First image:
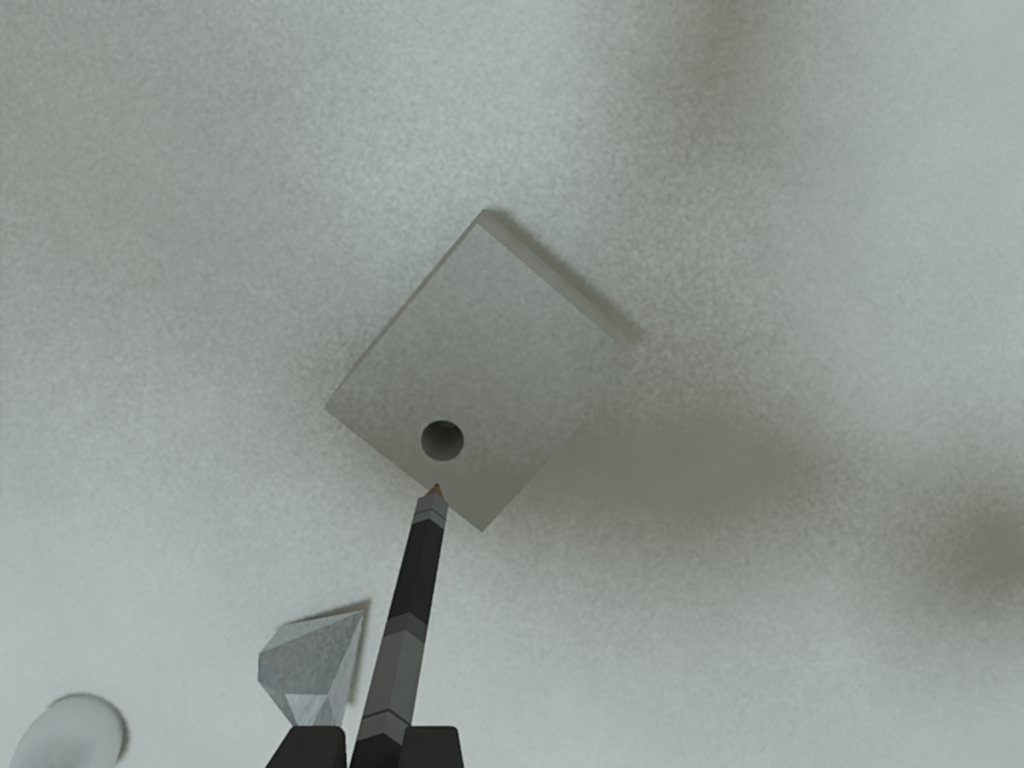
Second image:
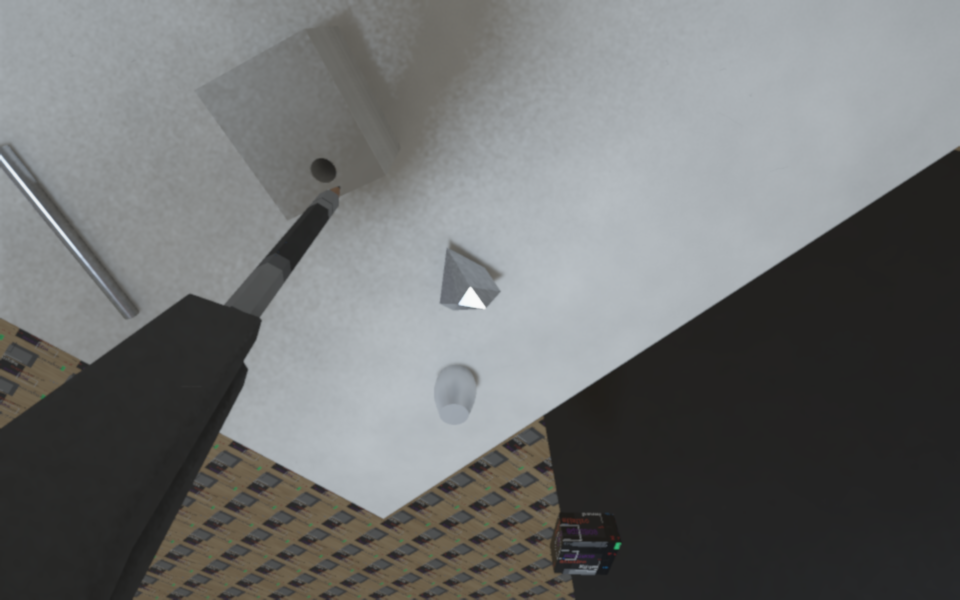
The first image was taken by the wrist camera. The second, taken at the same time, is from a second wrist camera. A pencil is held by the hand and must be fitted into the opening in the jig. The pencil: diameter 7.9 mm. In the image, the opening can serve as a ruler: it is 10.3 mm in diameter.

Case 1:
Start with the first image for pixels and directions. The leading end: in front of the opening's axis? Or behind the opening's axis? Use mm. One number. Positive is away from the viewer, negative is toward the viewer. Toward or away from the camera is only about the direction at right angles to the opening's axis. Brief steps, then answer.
The first image: leading end at [437, 484], opening at [442, 441]
The second image: leading end at [339, 186], opening at [323, 170]
Let g be the gap along the axis, d the offset away from the first image's camera, and s the offset to the right in the first image
s ≈ 1.0 mm
In the first image it looks 10.1 mm out along the axis: 0.33 g + 0.95 d - 0.01 s = 10.1
In the second image it looks 0.3 mm out along the axis: 0.41 g - 0.16 d - 0.9 s = 0.3
Solving: g = 6.2 mm, d = 8.5 mm
Answer: 8.5
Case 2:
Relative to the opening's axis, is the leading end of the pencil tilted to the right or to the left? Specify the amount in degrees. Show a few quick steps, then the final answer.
Leading end at [437, 484]
50 mm back along its center line: [415, 586]
If it were straight, that would be at [415, 586]
The difference has a component of 0.0 px to the right
At about 5.56 px/mm, that's 0.0 / 5.56 = 0.0 mm
Its tail end leans asin(0.0 / 50) = 0° that way
Answer: 0°
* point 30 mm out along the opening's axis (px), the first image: [431, 487]
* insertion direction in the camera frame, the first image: [0.00, -0.26, 0.96]
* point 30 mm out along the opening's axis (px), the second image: [298, 196]
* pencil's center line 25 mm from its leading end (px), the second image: [321, 209]
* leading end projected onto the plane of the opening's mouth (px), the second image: [343, 181]
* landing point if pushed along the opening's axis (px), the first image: [439, 475]
